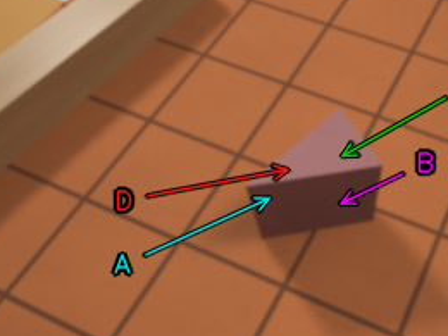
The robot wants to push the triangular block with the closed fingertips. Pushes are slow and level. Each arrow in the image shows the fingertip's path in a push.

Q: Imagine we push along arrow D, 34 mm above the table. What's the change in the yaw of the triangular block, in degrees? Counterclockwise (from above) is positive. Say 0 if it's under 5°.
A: 21
